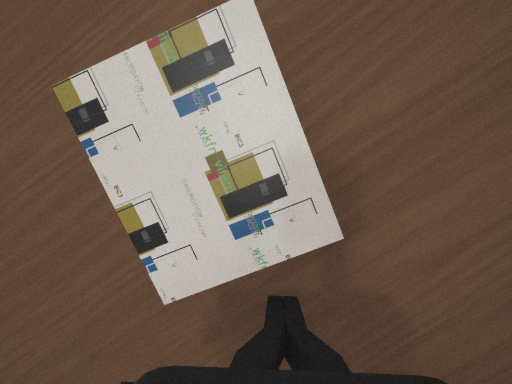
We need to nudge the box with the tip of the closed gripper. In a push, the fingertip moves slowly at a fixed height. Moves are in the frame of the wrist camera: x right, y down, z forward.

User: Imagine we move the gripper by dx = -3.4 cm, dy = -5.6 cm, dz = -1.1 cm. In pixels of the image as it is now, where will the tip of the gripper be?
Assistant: (216, 204)

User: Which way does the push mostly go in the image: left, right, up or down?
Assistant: up

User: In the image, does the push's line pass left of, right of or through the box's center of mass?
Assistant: Left of it

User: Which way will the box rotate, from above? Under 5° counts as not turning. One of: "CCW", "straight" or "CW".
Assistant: CW

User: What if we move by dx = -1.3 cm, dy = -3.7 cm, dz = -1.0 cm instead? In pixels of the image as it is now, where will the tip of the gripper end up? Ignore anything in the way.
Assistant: (258, 242)
